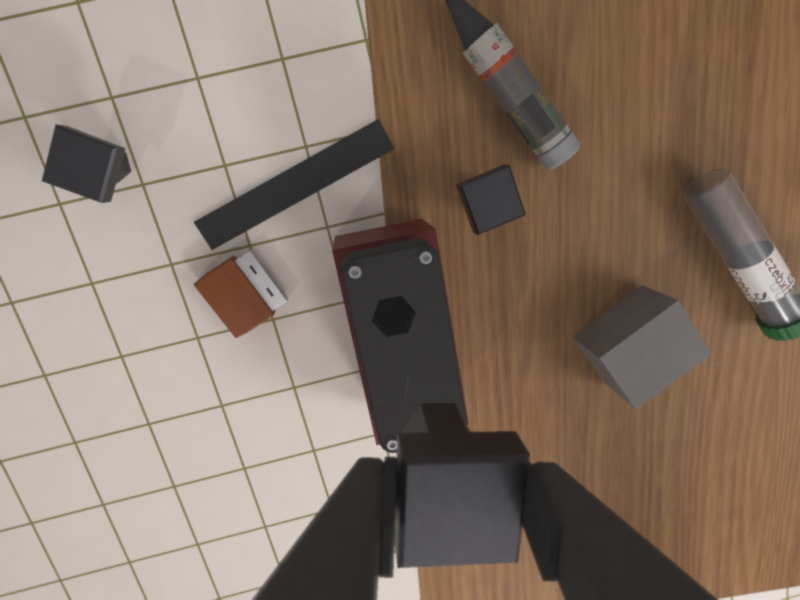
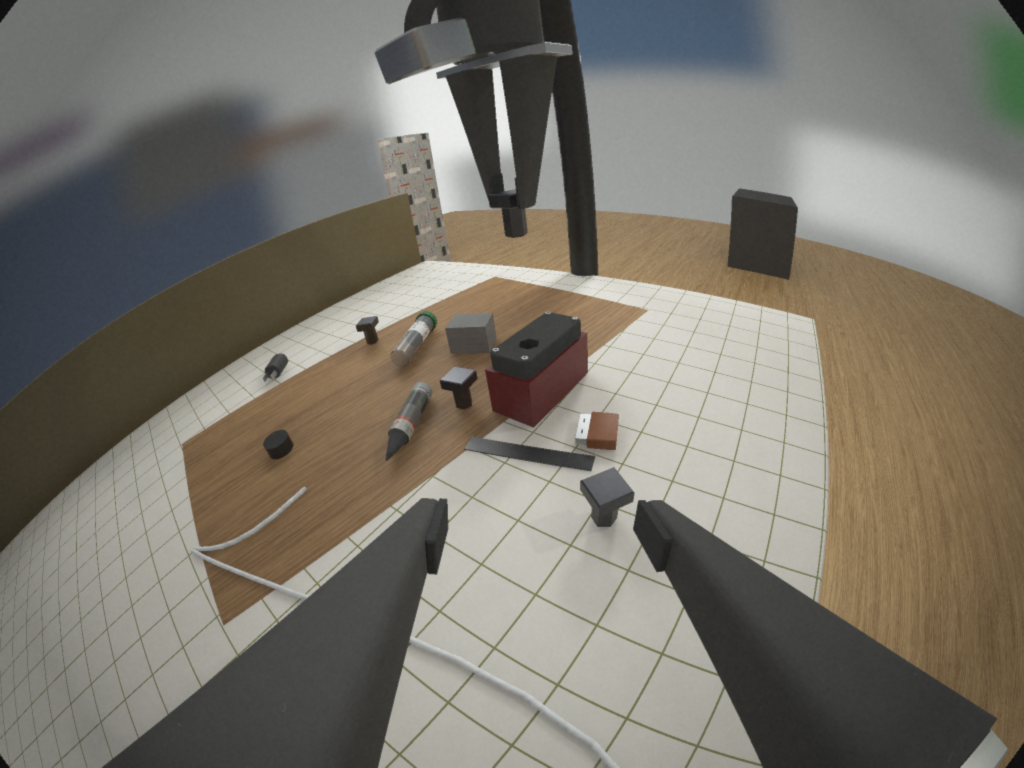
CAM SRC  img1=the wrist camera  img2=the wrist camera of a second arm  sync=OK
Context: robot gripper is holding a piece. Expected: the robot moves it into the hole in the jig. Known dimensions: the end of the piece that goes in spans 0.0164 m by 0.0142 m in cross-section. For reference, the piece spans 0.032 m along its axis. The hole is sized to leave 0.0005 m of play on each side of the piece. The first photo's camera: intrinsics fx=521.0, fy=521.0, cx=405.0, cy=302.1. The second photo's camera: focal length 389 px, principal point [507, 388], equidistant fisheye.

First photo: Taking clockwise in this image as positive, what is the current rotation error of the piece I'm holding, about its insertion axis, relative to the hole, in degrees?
+13°
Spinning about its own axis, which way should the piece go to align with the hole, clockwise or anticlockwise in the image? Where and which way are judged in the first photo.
It should go anticlockwise.
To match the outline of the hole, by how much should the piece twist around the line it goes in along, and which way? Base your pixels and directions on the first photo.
Anticlockwise, 13°.
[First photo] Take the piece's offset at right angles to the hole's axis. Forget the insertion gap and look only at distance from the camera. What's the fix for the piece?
Move it toward the camera.
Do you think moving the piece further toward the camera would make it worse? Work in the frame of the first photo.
No
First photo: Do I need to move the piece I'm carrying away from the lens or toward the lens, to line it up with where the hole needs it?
I need to move it toward the lens.
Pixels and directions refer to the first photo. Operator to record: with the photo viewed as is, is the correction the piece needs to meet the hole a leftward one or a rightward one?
Leftward
